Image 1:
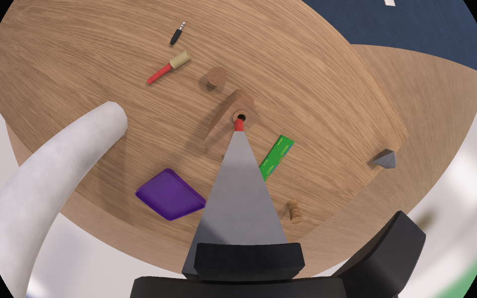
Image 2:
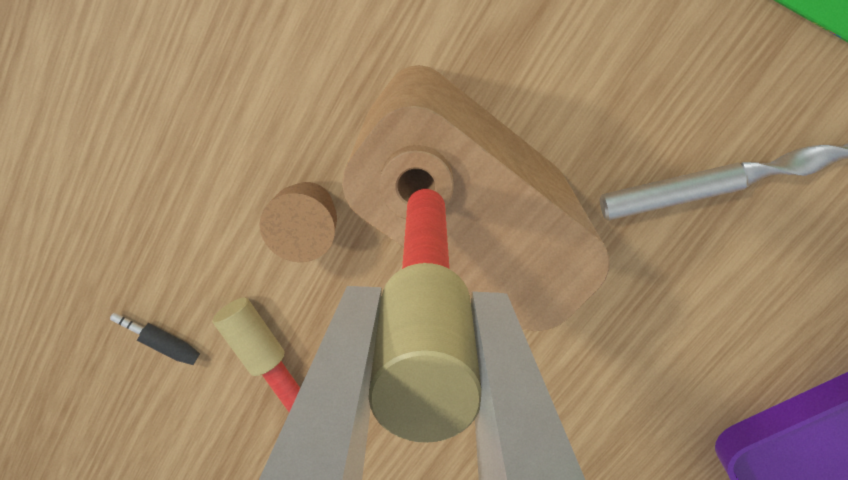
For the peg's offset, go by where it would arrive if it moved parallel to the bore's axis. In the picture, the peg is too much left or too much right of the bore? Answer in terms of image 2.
Too much right
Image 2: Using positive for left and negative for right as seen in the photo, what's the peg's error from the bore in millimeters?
-2.8 mm
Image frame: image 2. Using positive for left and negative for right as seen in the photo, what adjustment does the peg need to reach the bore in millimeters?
+2.8 mm
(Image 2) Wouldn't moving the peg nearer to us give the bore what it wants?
Yes
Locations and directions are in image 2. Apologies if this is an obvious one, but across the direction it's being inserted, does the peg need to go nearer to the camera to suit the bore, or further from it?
nearer
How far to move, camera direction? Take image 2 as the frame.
2.8 mm toward the camera.
